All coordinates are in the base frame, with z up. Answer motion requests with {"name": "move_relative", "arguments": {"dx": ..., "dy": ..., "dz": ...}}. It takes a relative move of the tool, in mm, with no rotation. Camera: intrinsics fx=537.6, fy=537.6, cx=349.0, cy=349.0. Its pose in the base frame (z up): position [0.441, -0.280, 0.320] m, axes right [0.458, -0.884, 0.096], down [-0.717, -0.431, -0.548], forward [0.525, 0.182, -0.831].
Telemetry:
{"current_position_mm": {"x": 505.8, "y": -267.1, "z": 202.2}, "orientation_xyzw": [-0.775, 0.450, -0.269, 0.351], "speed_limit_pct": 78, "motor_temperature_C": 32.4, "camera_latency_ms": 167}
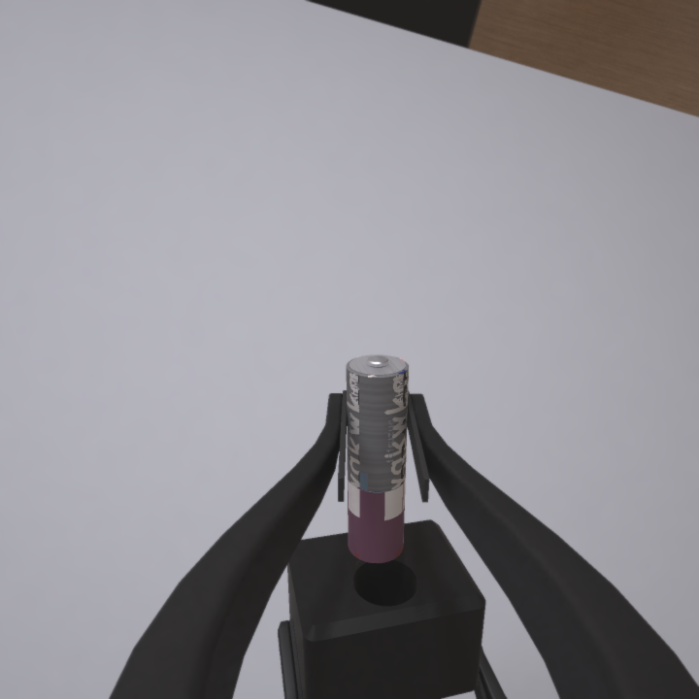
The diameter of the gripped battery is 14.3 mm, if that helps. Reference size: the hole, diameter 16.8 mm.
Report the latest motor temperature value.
32.4 C
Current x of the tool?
505.8
